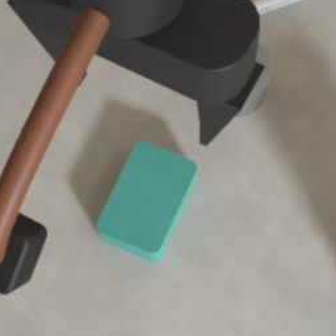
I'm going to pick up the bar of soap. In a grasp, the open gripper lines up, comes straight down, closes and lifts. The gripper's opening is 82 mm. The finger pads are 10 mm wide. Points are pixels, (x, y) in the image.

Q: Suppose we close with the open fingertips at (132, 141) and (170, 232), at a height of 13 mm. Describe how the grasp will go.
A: A finger hits the bar of soap on the way in.
